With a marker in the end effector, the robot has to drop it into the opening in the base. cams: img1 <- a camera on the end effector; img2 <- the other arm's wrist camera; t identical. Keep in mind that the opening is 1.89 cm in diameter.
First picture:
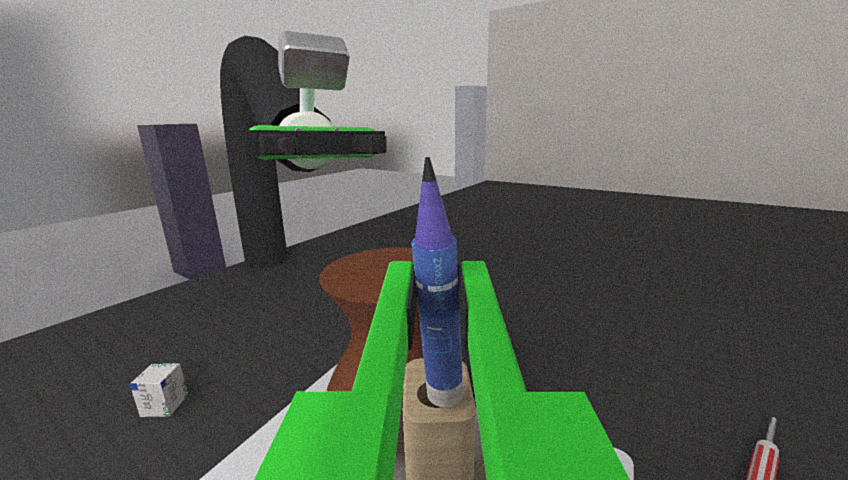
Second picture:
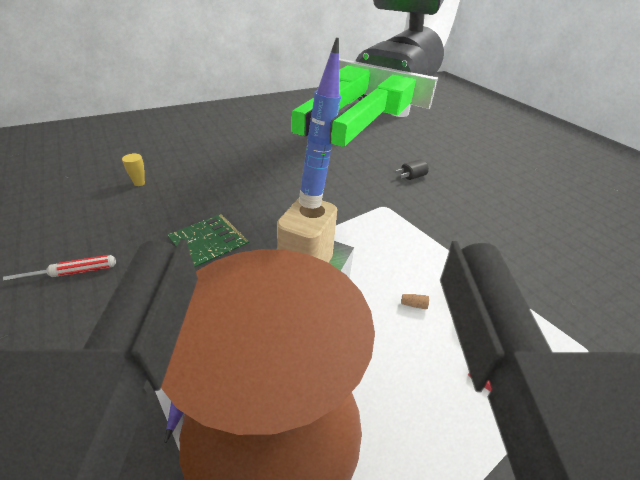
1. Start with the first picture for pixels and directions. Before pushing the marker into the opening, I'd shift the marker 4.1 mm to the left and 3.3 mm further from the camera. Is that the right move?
No. Swing the marker's rear end 3° to the right and 7° further from the camera, pivoting on its bottom. Then make that move, and slide it straight in.
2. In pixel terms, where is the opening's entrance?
x=436, y=393
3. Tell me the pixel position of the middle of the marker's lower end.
x=445, y=393
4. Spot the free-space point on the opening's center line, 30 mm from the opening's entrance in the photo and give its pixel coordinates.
x=435, y=338
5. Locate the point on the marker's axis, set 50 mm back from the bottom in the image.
x=438, y=304
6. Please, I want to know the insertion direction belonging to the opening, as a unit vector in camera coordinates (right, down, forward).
[0.02, 0.95, 0.32]
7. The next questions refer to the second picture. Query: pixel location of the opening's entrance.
x=312, y=210
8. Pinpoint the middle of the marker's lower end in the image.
x=309, y=203
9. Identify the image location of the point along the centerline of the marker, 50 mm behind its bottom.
x=320, y=138
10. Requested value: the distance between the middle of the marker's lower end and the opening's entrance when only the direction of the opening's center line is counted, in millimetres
2.6 mm
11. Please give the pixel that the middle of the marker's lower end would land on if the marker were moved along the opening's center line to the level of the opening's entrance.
x=309, y=206
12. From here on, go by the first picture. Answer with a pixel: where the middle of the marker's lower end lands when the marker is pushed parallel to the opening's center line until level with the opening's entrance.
x=445, y=398
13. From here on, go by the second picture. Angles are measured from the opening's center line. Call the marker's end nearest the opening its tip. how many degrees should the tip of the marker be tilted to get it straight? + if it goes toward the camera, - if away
-5°
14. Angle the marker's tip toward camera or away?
away
